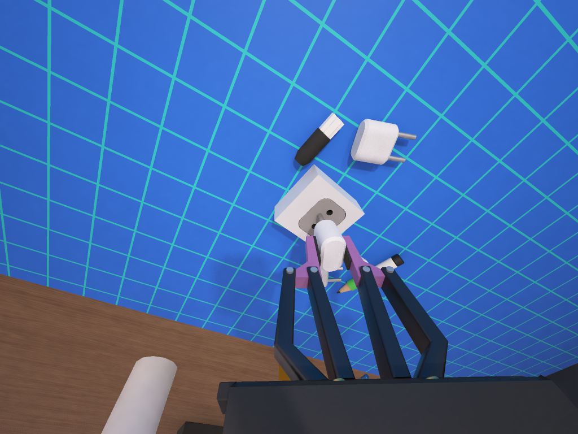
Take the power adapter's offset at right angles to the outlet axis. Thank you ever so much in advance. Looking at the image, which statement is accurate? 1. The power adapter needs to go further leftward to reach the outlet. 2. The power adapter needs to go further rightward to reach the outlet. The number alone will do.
2
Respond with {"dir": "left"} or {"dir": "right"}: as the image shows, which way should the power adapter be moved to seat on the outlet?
{"dir": "right"}
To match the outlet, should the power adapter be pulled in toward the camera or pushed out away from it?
Pulled in
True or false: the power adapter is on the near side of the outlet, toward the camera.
False
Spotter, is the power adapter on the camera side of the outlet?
No
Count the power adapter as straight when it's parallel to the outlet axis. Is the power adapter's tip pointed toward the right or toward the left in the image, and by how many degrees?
Toward the left, 5°
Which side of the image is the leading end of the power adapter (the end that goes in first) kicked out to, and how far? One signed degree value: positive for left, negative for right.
5°
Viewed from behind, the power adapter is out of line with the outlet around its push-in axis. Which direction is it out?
Counterclockwise
